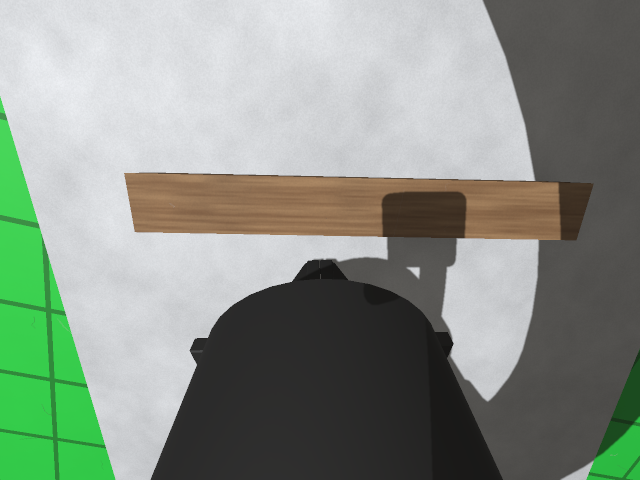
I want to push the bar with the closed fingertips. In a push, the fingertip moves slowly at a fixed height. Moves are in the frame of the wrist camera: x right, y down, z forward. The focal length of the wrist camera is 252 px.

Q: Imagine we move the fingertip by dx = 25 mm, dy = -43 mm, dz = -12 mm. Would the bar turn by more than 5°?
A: No.
